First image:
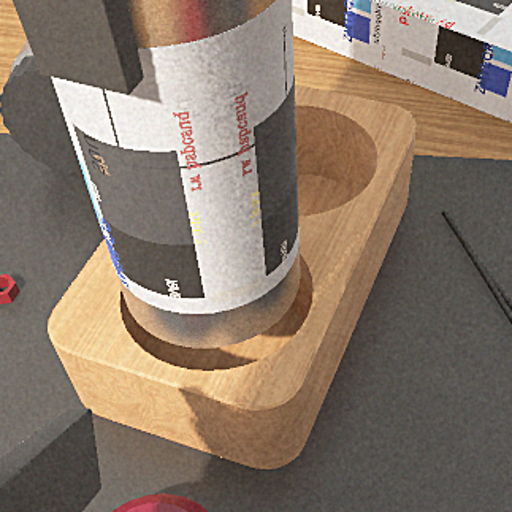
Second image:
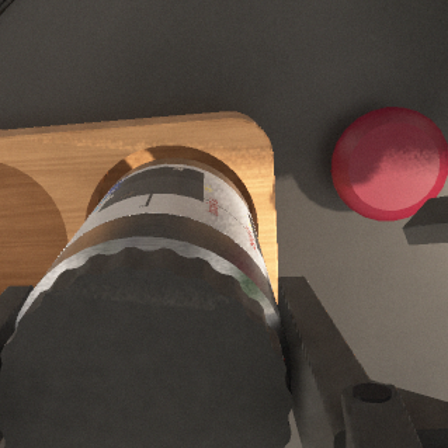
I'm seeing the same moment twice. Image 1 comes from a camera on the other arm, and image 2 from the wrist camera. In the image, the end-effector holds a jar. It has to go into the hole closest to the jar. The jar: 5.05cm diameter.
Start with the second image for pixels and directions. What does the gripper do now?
It's lined up and straight, so guide it straight in.
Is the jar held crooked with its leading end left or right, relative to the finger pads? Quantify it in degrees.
Right, 1°
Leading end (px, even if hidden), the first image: (212, 282)
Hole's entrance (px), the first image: (216, 291)
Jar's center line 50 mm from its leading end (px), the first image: (187, 138)
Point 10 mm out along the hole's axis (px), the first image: (212, 268)
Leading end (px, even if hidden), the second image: (174, 235)
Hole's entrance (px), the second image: (170, 232)
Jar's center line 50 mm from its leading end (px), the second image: (165, 280)
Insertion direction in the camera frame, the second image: [0.09, -0.25, 0.96]
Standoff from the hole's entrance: 5.4 mm
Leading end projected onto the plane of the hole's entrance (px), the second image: (174, 231)
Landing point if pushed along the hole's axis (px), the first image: (215, 294)
